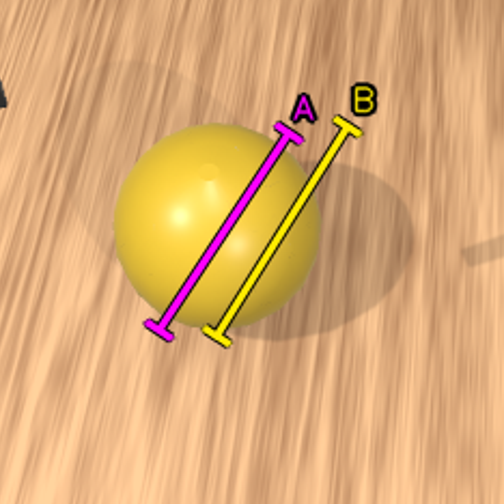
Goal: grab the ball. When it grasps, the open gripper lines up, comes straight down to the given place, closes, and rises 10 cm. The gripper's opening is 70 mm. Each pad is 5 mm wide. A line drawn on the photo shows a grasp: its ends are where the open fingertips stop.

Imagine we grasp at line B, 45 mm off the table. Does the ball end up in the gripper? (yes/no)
no
